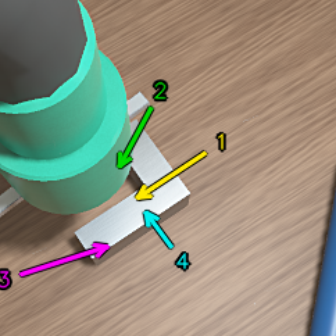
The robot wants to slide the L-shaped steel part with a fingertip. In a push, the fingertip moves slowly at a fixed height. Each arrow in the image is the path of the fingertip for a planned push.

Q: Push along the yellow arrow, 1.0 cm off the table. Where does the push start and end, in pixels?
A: From [204, 153] to [138, 197]

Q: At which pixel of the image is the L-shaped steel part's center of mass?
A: [136, 197]

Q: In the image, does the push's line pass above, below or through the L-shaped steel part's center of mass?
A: Through it

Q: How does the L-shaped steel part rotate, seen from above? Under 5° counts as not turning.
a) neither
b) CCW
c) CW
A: a
